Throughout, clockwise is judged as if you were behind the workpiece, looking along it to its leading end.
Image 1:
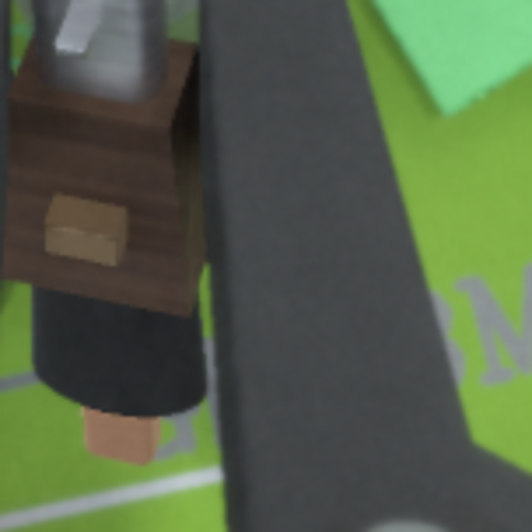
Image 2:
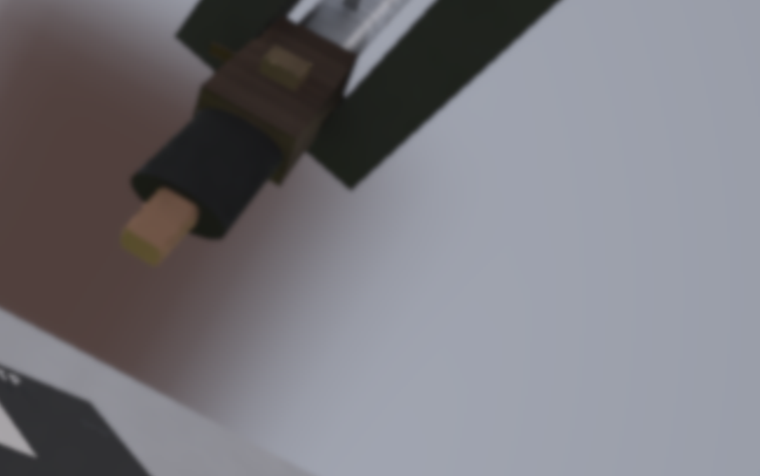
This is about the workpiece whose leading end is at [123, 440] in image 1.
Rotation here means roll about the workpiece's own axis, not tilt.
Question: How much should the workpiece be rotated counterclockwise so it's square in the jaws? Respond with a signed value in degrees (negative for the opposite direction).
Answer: 15
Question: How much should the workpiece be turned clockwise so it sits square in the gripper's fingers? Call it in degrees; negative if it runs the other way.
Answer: -15
